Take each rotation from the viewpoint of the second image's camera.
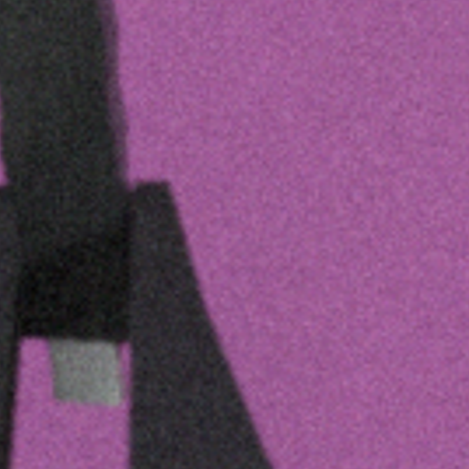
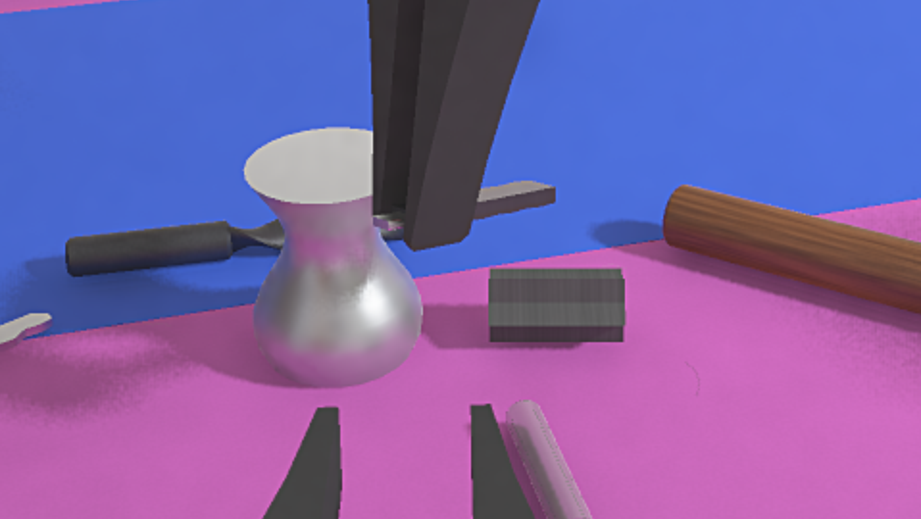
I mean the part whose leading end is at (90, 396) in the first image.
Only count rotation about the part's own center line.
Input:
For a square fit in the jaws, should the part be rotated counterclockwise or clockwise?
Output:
Clockwise
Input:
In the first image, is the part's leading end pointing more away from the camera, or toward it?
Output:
Away
